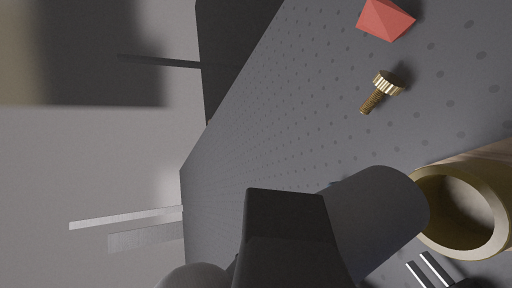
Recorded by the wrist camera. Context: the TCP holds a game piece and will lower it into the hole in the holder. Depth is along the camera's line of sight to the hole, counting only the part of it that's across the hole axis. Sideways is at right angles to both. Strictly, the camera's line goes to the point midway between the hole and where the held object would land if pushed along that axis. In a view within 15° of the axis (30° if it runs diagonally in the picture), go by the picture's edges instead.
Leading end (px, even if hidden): (389, 199)
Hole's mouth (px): (443, 210)
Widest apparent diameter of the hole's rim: 95 px
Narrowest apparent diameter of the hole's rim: 67 px
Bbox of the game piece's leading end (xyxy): [358, 166, 429, 233]
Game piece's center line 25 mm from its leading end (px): (344, 226)
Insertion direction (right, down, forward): [0.91, -0.04, 0.40]
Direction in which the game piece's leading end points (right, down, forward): [0.86, -0.27, 0.43]
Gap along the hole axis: 27 mm
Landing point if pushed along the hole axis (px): (430, 189)
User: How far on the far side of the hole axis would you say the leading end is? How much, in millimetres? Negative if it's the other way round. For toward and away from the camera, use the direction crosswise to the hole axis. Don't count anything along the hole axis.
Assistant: 1
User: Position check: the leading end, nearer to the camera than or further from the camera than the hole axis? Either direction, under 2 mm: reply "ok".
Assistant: ok
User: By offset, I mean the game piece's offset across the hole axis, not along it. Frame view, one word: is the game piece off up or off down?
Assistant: up
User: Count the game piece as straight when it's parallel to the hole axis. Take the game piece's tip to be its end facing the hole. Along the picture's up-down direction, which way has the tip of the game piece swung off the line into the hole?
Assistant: Upward
